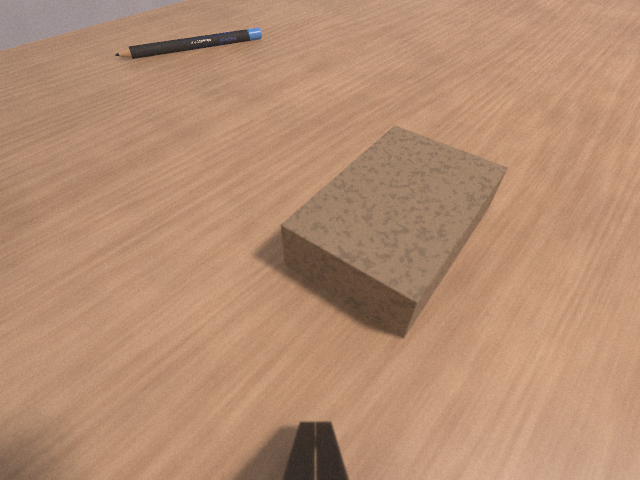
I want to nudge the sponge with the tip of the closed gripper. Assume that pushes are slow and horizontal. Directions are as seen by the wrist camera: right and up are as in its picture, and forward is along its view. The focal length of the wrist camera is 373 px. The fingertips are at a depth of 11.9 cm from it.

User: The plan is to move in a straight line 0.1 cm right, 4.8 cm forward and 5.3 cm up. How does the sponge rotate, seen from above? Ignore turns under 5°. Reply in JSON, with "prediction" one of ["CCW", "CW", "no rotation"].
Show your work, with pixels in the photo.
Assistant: The push goes from (315, 428) to (318, 255).
In the photo, it goes mostly up.
The center of mass is at (398, 215). Projected to the push's height, it's at (397, 221).
The push's line passes left of the center of mass.
Pushing up, left of the center of mass, turns it clockwise.
Answer: {"prediction": "CW"}

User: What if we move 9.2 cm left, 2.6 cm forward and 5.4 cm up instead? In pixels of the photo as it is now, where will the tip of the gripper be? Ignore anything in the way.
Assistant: (80, 255)

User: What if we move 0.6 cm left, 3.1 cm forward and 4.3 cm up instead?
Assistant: (301, 281)

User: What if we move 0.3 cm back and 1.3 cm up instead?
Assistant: (315, 391)

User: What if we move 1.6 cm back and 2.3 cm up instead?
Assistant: (314, 372)
